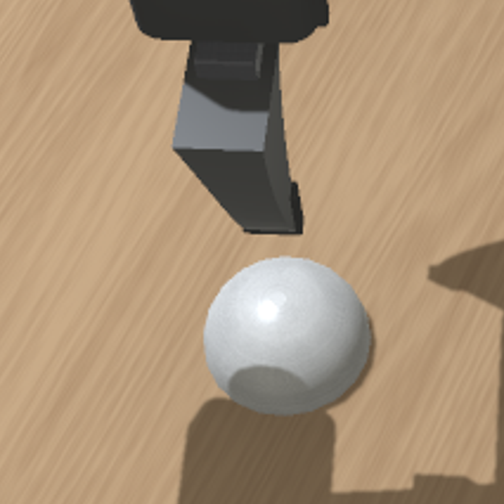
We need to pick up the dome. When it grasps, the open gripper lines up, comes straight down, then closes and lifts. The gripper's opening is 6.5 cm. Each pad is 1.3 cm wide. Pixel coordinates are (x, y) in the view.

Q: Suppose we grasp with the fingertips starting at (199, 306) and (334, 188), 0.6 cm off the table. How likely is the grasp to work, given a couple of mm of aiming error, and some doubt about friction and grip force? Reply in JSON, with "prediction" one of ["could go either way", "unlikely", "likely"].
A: {"prediction": "unlikely"}
